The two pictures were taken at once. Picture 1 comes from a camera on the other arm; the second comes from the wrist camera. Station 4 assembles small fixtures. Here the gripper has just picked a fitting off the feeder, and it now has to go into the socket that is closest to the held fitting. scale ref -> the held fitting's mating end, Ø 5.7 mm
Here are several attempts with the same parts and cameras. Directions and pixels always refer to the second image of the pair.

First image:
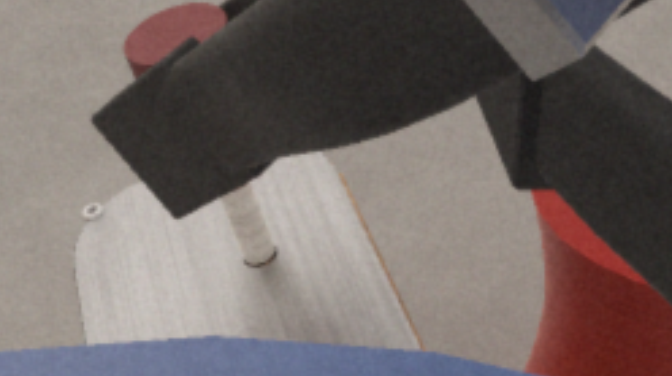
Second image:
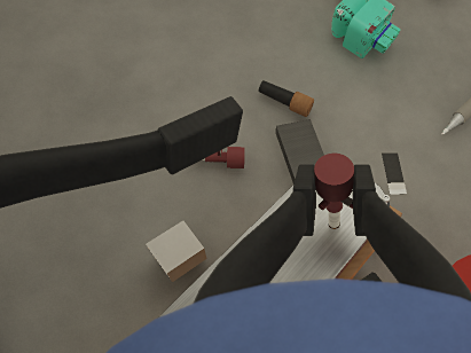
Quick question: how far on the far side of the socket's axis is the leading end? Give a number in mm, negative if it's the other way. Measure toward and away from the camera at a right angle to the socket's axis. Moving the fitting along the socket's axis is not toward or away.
0
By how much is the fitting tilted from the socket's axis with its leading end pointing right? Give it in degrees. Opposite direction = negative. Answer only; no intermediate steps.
0
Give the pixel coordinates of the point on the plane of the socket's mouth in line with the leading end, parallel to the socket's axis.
[334, 223]
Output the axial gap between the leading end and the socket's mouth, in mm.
1

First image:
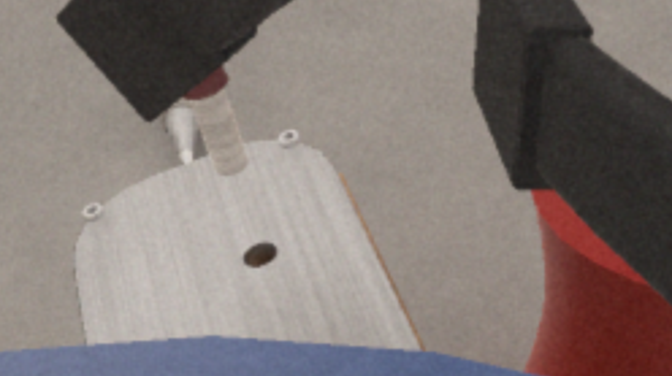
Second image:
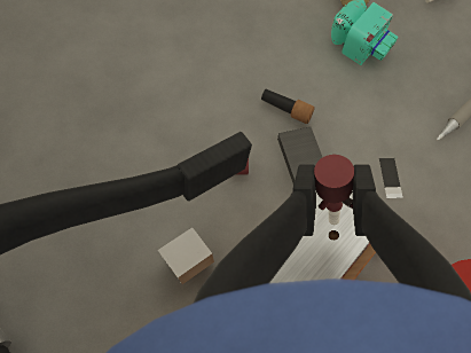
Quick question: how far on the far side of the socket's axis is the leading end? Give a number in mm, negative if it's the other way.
-1
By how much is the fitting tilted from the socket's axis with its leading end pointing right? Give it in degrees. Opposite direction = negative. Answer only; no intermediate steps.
0
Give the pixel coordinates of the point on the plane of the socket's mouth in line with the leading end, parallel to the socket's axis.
[334, 237]
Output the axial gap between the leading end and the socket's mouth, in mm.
19

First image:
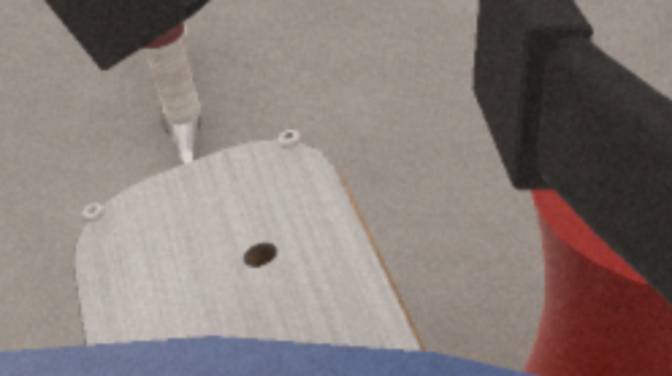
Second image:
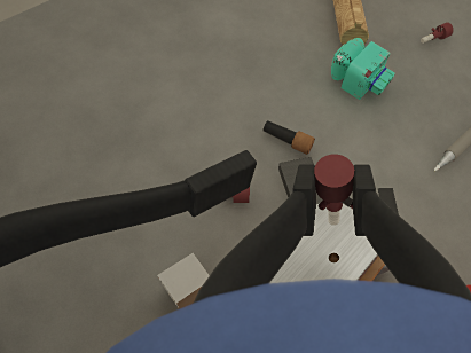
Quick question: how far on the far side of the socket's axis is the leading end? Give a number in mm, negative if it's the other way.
5
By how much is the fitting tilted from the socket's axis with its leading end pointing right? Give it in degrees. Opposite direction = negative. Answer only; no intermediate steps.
0
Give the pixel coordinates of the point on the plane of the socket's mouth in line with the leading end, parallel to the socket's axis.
[333, 249]
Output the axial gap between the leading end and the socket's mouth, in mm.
28

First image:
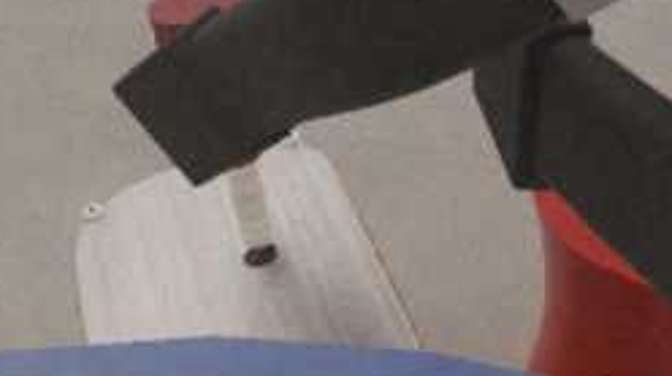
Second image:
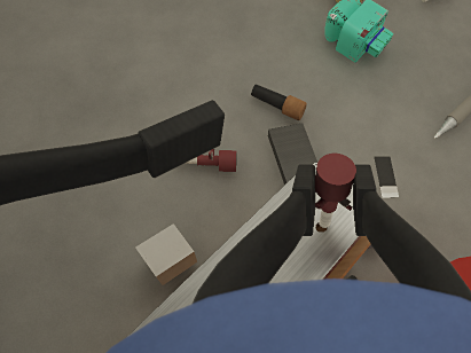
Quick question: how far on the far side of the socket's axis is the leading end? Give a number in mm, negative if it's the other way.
1
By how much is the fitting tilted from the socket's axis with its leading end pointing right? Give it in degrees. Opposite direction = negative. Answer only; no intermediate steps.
-7
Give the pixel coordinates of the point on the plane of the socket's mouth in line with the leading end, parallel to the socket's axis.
[324, 225]
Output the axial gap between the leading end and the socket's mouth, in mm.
2
